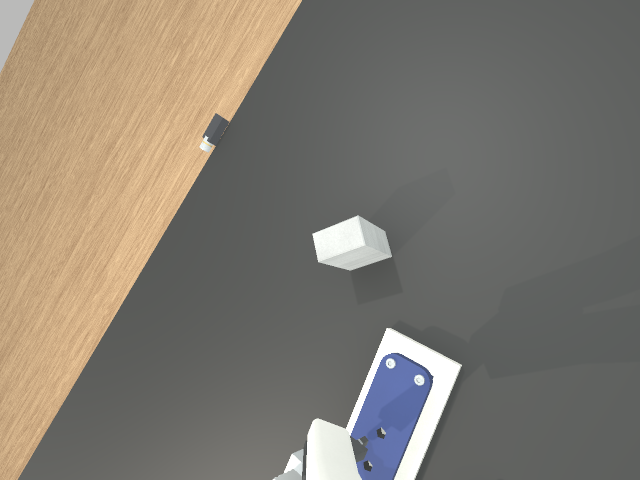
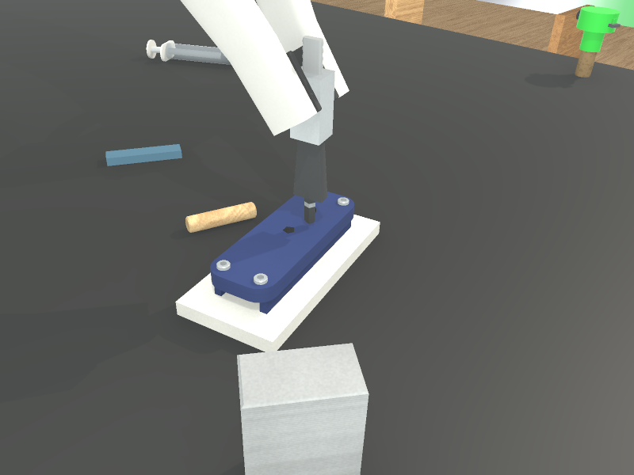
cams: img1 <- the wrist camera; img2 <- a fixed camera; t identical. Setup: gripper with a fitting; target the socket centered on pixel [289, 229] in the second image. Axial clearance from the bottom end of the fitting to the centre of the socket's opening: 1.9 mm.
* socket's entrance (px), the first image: (381, 433)
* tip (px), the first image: (365, 440)
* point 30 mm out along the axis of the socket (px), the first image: (356, 452)
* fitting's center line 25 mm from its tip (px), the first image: (343, 452)
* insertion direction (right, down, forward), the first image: [0.51, 0.19, 0.84]
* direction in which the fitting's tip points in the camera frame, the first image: [0.51, 0.25, 0.83]
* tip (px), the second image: (309, 221)
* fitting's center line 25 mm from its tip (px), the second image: (310, 167)
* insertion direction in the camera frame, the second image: [-0.03, 0.84, 0.54]
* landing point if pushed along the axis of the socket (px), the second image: (309, 225)
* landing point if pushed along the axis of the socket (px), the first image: (366, 439)
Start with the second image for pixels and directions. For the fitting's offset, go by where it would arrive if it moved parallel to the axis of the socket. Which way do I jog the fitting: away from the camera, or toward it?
toward
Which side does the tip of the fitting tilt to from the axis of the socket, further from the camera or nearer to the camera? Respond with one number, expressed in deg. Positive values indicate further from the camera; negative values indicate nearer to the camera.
+4
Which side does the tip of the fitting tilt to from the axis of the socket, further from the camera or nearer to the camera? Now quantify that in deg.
4° further
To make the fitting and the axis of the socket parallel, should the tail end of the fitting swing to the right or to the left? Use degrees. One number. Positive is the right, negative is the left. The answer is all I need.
0
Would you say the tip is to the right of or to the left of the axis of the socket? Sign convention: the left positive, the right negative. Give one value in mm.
-8.2
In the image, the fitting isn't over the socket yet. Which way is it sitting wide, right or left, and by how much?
Right, 8.2 mm
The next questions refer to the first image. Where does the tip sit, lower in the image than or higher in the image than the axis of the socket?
lower
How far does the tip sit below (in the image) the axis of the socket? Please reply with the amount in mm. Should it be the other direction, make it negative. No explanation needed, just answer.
+4.0
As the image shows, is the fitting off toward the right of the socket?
No
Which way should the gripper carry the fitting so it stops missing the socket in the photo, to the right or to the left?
It should carry it to the right.
